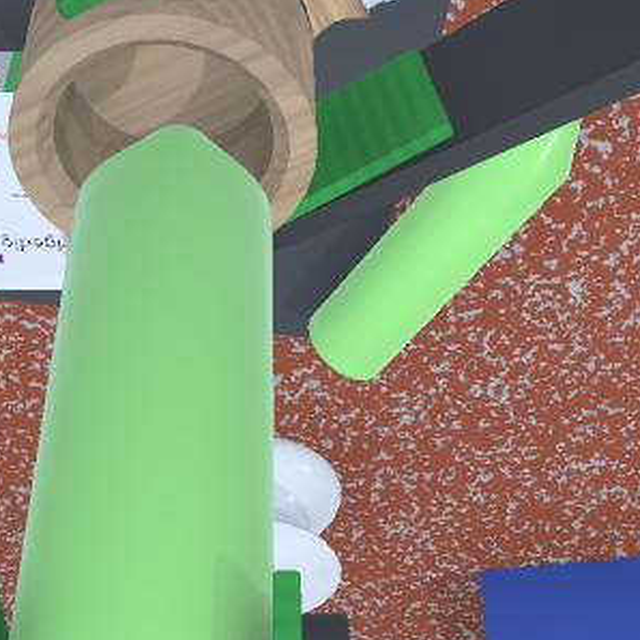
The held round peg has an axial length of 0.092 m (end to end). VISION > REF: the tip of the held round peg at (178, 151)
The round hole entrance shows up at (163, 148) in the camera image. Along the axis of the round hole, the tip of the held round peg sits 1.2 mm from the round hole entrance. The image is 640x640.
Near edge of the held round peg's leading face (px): (180, 124)
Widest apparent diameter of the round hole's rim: 223 px
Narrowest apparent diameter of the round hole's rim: 179 px
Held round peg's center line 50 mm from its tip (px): (156, 454)
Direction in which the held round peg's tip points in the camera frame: [-0.01, -0.68, 0.73]
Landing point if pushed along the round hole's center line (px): (179, 145)

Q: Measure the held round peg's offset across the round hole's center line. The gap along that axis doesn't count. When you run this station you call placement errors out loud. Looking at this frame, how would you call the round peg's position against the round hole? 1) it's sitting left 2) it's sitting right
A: 2

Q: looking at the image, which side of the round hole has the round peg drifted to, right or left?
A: right

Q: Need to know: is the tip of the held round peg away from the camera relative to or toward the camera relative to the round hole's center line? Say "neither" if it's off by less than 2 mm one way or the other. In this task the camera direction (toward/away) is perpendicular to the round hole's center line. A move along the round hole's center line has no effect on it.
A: neither

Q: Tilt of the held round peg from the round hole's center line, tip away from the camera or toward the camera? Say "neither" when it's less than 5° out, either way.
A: neither
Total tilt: 0°
